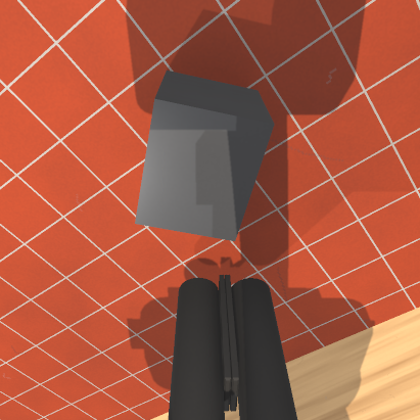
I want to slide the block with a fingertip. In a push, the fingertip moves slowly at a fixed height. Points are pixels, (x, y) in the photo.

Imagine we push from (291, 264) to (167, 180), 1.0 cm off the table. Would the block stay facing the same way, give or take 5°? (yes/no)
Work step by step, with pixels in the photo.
In the photo, it goes mostly left.
The center of mass is at (199, 153). Projected to the push's height, it's at (199, 148).
The push's line passes below the center of mass.
Pushing left, below the center of mass, turns it clockwise.
Answer: no
